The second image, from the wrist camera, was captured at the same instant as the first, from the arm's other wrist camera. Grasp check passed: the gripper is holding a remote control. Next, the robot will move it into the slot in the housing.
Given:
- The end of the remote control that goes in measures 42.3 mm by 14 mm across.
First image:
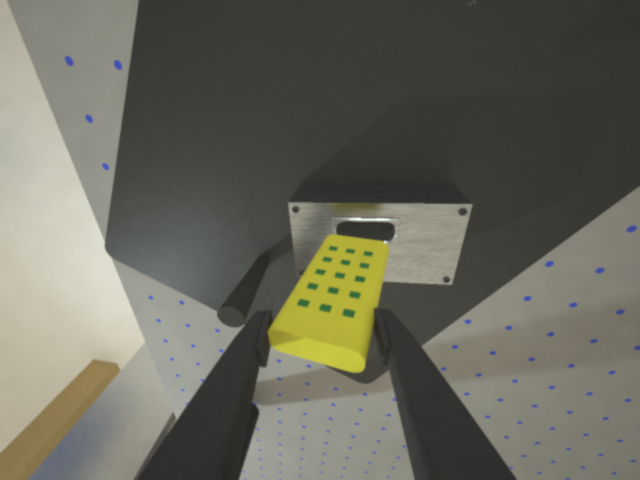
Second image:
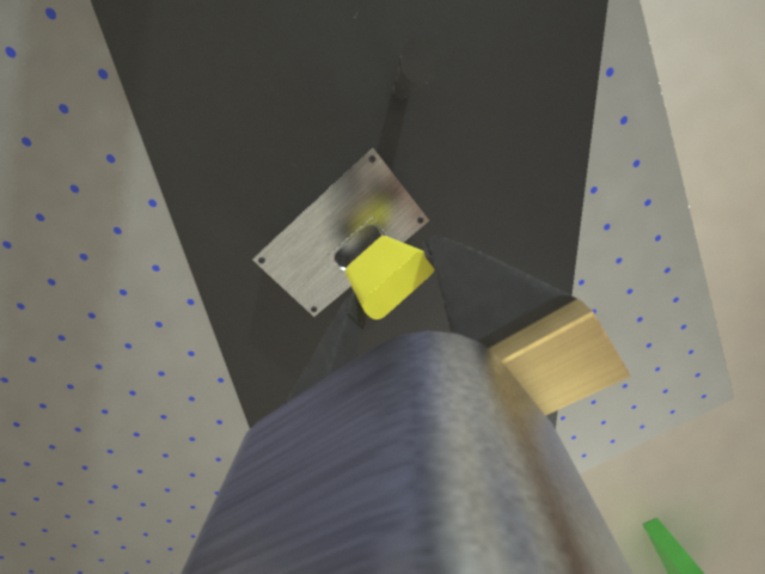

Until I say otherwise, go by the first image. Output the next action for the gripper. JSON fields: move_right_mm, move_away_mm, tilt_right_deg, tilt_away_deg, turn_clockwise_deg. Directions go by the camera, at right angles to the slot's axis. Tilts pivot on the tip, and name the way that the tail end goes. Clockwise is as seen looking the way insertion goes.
{"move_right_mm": 6.1, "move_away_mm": 6.0, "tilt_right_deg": 11, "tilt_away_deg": 0, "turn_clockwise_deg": -1}

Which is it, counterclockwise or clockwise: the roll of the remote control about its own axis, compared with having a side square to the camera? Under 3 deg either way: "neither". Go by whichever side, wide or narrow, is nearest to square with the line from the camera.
Counterclockwise
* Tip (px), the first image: [356, 246]
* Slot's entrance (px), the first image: [365, 232]
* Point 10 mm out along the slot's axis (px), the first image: [365, 238]
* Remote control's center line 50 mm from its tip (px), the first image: [335, 297]
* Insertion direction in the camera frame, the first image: [0.14, -0.50, 0.86]
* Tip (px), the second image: [369, 258]
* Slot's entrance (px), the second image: [357, 247]
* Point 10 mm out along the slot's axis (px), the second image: [357, 250]
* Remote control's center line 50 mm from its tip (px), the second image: [384, 272]
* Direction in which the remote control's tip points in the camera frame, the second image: [-0.22, -0.24, 0.95]
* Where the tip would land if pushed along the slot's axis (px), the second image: [368, 247]
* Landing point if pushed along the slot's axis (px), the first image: [357, 225]

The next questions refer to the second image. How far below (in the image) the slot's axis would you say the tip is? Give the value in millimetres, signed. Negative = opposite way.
0.6
